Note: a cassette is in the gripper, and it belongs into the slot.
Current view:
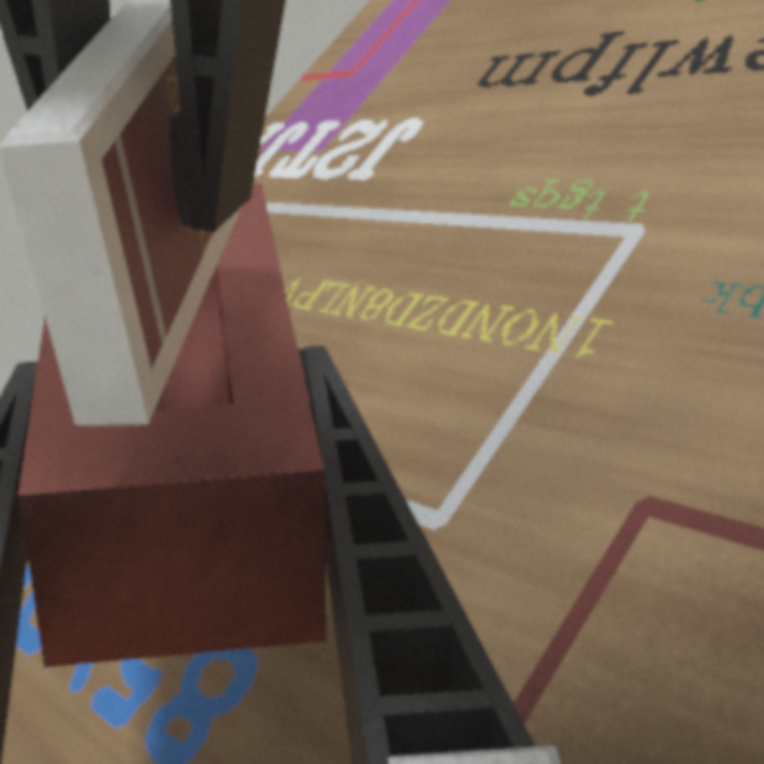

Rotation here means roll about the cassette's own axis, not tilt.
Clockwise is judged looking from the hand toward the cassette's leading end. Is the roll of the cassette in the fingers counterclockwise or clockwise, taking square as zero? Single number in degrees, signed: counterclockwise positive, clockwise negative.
14
